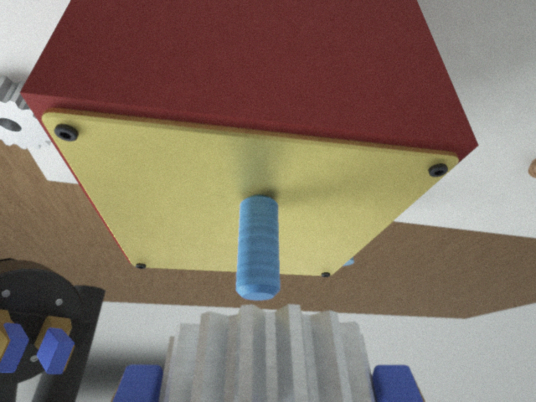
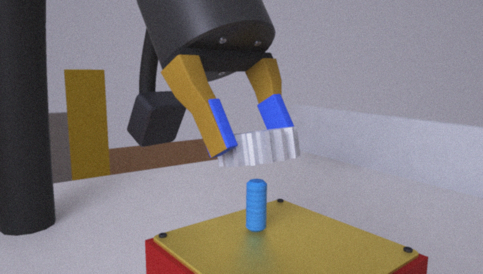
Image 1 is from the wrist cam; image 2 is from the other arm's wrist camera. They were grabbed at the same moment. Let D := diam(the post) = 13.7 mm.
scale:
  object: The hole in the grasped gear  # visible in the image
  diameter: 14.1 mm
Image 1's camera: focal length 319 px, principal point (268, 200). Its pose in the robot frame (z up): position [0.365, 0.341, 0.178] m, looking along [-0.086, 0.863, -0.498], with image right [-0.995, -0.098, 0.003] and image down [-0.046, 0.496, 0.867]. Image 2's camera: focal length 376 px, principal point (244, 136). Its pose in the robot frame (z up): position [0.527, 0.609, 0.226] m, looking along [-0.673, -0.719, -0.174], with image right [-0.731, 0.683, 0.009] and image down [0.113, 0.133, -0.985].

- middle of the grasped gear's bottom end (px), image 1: (266, 343)
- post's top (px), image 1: (258, 296)
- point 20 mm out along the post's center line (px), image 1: (257, 369)
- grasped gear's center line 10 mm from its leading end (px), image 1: (267, 382)
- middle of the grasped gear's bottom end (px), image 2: (259, 160)
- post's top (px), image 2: (256, 180)
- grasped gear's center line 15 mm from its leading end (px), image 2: (256, 137)
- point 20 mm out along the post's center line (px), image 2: (257, 151)
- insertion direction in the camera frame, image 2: [-0.01, 0.98, 0.17]
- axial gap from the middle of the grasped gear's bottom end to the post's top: 13.2 mm
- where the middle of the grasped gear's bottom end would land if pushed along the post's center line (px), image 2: (259, 179)
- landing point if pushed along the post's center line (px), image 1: (266, 296)
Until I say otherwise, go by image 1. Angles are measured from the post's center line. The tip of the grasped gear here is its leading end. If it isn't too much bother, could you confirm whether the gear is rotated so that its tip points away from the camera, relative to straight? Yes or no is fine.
Yes
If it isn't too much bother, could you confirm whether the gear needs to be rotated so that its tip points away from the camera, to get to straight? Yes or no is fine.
No
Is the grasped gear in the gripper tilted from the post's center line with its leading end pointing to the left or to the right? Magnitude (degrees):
left, 1°
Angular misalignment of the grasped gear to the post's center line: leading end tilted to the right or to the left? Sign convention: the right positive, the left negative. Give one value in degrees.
-1
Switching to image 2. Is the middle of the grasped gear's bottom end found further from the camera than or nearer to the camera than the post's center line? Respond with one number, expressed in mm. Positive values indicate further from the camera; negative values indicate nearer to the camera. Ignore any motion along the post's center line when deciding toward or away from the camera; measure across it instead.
2.3
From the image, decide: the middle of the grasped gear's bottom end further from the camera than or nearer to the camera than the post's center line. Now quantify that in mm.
further, 2.3 mm
